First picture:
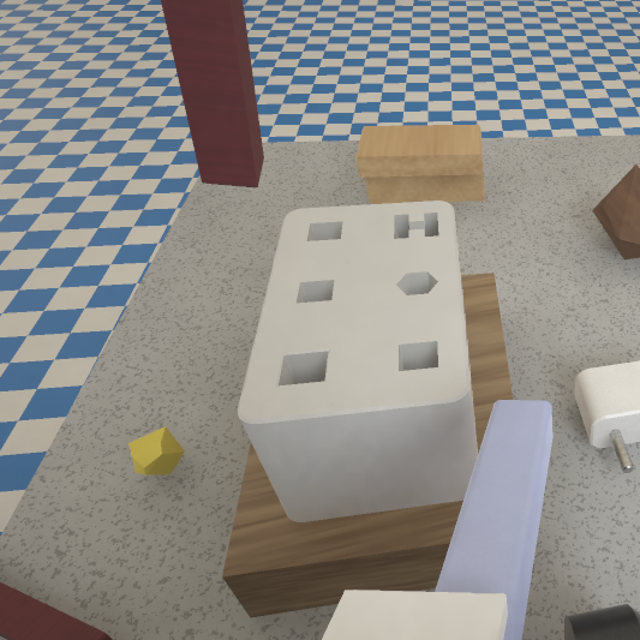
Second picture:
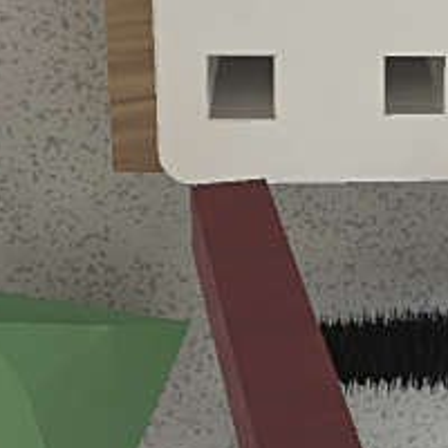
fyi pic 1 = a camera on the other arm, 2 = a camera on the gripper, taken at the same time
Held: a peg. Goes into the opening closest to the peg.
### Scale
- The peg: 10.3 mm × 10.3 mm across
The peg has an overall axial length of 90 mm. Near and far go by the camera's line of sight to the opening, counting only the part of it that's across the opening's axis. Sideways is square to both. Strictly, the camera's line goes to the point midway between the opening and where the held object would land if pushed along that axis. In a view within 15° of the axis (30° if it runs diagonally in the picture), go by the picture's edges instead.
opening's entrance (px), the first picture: (303, 366)
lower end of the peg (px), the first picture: (234, 172)
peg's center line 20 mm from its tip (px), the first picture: (218, 84)
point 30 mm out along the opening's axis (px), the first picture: (272, 279)
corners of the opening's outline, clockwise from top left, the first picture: (283, 354), (328, 350), (324, 380), (277, 384)
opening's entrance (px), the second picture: (241, 87)
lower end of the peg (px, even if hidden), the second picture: (228, 212)
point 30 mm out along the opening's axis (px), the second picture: (235, 143)
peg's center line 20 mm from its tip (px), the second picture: (250, 289)
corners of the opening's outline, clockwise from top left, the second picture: (206, 55), (274, 54), (275, 118), (208, 119)
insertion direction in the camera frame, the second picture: [-0.05, -0.27, 0.96]
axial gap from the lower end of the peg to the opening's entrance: 58.5 mm
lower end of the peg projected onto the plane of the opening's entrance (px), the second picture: (241, 88)
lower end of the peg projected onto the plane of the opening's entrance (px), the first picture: (303, 367)
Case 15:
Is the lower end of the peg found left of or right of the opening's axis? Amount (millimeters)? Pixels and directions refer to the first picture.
0.1 mm left
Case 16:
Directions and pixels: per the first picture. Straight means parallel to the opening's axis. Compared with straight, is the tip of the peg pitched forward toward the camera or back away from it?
The tip is pitched back away from the camera.
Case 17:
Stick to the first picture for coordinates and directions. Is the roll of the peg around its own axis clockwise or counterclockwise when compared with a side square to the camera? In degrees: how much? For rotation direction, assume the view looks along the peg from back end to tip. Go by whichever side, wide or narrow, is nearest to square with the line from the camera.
13.6° clockwise
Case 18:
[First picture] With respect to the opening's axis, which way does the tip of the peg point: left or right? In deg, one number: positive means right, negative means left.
-7.3
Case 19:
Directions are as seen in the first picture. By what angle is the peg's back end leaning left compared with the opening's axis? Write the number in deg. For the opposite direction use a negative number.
-7.3
